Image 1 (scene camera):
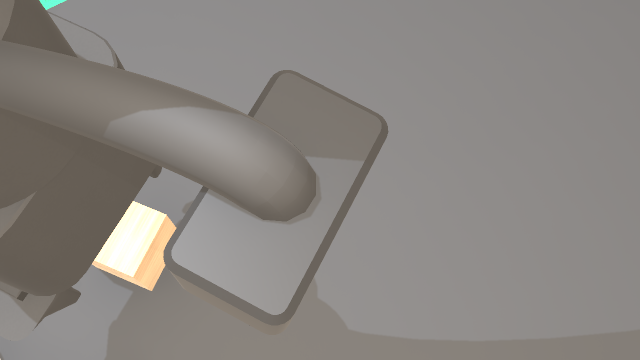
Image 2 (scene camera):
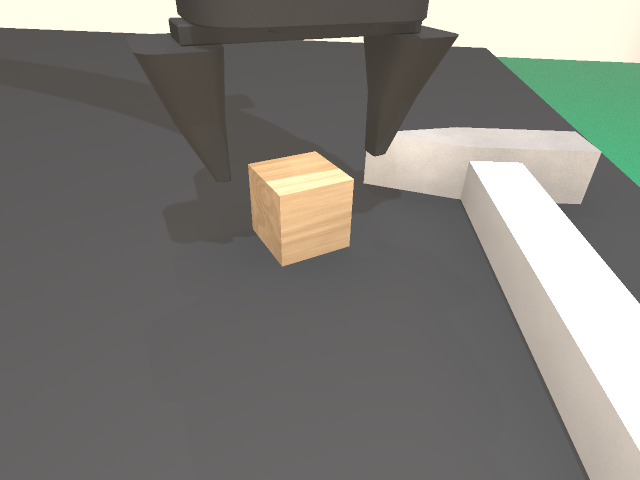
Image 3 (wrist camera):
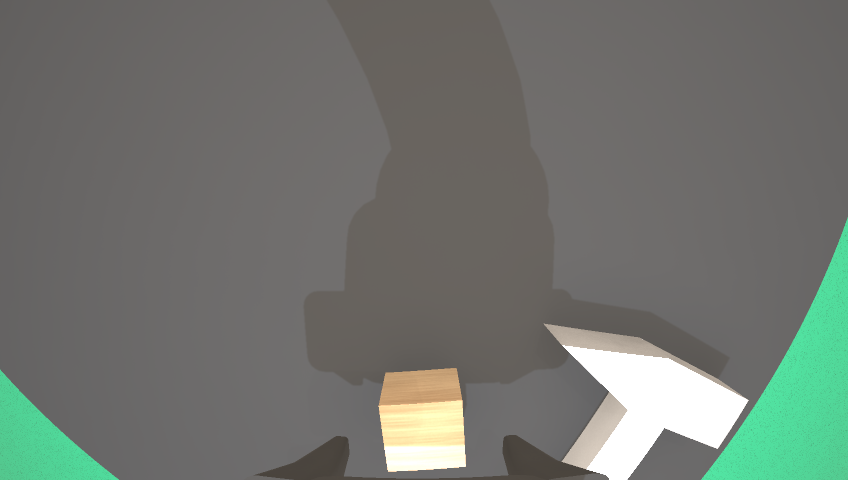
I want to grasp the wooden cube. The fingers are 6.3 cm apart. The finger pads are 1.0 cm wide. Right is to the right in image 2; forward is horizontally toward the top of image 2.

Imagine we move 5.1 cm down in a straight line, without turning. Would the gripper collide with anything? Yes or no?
Yes
